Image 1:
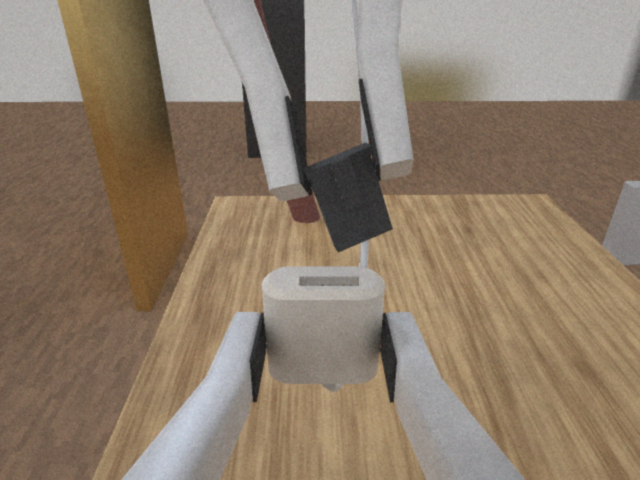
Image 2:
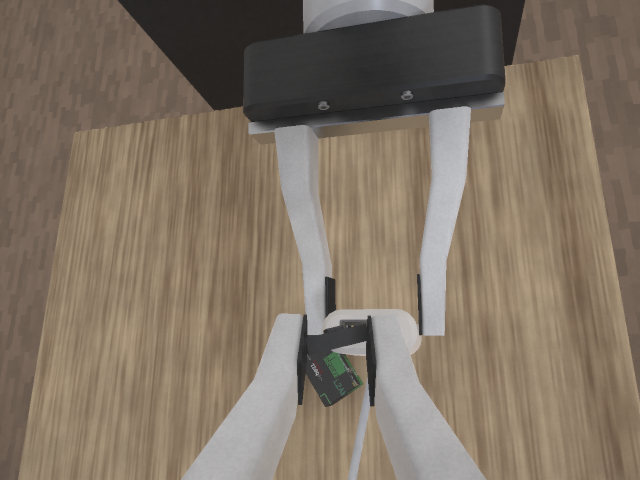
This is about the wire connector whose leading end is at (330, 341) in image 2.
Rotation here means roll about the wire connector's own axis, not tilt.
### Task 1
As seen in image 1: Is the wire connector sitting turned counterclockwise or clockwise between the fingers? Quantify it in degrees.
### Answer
Counterclockwise, 14°
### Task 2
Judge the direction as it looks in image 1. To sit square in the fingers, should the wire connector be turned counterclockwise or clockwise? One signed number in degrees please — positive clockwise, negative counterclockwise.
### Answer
+14
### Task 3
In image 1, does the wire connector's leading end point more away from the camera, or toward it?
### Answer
Away
